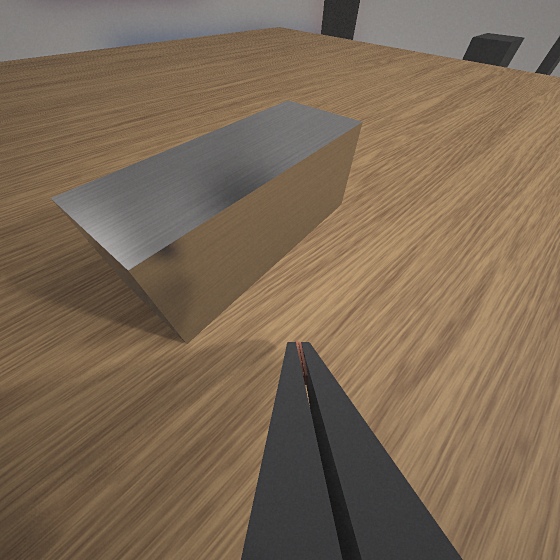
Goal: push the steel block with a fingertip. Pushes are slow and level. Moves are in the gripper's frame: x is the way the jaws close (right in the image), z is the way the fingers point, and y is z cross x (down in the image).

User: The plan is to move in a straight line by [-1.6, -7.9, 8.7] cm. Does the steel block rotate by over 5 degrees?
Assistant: Yes
